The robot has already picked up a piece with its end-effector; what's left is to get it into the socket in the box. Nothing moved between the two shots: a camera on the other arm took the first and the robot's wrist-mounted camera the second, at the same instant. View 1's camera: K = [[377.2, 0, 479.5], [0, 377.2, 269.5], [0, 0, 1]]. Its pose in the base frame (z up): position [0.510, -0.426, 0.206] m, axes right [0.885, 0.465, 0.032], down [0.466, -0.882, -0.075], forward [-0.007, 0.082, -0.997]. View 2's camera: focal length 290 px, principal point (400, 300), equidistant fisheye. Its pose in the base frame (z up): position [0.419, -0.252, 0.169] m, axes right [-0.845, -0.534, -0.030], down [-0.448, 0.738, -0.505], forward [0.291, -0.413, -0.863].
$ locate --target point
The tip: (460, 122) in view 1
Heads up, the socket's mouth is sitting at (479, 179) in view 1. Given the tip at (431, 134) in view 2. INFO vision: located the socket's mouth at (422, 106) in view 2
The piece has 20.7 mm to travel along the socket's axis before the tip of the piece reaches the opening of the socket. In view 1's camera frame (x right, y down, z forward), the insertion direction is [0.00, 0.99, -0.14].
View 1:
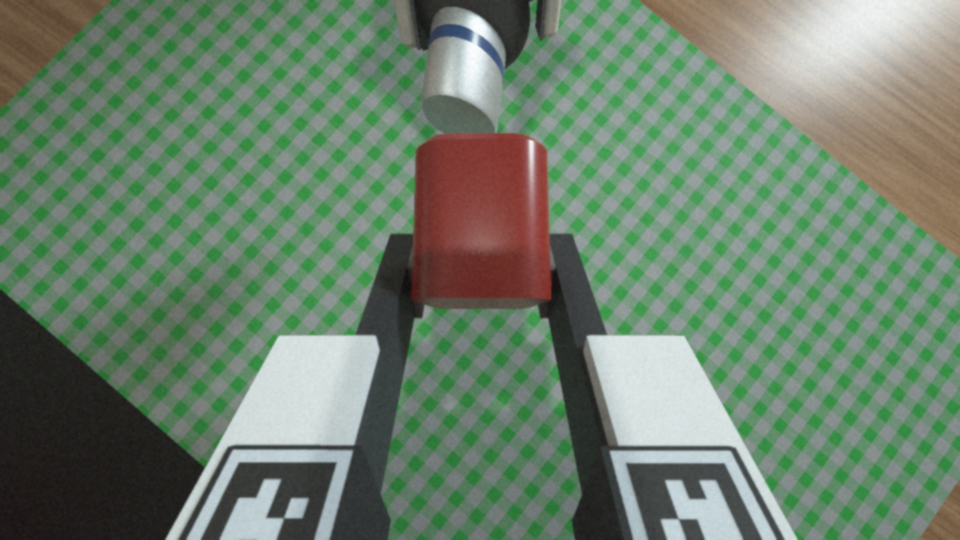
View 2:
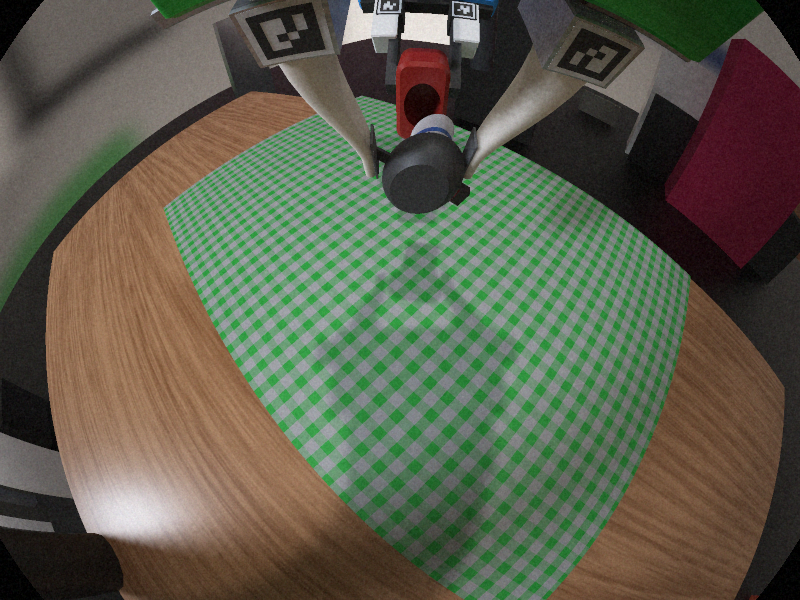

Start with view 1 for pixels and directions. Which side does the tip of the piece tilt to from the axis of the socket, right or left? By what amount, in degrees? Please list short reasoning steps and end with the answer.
Tip at (460, 122)
30 mm back along its center line: (471, 31)
If it were straight, that would be at (461, 32)
The difference has a component of 10.9 px right
At about 3.21 px/mm, that's 10.9 / 3.21 = 3.4 mm
Its back end leans asin(3.4 / 30) = 7° that way, so its tip points left
So: left, 7°

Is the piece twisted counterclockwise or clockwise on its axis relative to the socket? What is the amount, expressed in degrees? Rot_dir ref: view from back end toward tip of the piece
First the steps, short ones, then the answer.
Across its tip, its midline runs from (434, 126) to (488, 117)
Matched to the socket, that would run from (428, 118) to (491, 125)
So it's rolled about 27° clockwise
So: clockwise, 27°

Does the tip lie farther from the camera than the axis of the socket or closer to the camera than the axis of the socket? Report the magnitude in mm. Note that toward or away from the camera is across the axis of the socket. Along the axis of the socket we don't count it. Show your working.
View 1: tip at (460, 122), socket at (479, 179)
View 2: tip at (431, 134), socket at (422, 106)
Let g be the gap along the axis, d the offset away from view 1's camera, and s the offset to the right in view 1
s ≈ -5.7 mm
In view 1 it looks 16.7 mm out along the axis: 0.93 g - 0.37 d - 0.01 s = 16.7
In view 2 it looks 14.9 mm out along the axis: 0.43 g + 0.9 d + 0.03 s = 14.9
Solving: g = 20.6 mm, d = 6.9 mm
So: farther, 6.9 mm

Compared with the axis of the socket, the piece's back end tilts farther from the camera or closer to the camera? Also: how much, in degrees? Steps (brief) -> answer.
Tip at (460, 122)
30 mm back along its center line: (471, 31)
If it were straight, that would be at (461, 32)
The difference has a component of 1.2 px closer to the camera
At about 2.46 px/mm, that's 1.2 / 2.46 = 0.5 mm
Its back end leans asin(0.5 / 30) = 1° that way, so its tip points farther from the camera
So: closer, 1°

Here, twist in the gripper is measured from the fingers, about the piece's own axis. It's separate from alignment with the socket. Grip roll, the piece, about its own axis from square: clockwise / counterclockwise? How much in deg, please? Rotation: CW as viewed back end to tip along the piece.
clockwise, 27°

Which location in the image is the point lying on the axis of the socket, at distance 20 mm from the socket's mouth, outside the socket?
(479, 111)

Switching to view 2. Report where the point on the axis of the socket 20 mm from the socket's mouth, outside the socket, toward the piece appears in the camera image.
(421, 122)

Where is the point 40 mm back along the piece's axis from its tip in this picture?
(421, 179)

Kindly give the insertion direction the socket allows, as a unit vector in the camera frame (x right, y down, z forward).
[0.08, -0.89, 0.44]

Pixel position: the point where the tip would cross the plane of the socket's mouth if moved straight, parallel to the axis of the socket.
(431, 117)

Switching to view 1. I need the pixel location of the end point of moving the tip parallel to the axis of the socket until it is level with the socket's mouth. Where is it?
(459, 188)

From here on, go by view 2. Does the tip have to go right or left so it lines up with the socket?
left

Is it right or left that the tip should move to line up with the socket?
left
